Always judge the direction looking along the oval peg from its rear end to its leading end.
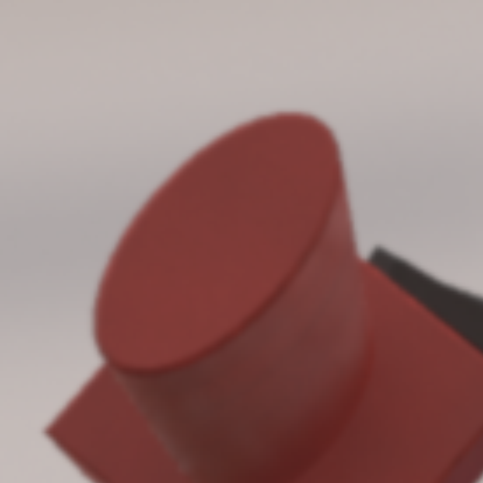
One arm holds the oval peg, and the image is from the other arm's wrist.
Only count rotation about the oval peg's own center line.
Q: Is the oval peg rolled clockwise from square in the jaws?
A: no
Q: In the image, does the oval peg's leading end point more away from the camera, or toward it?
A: toward
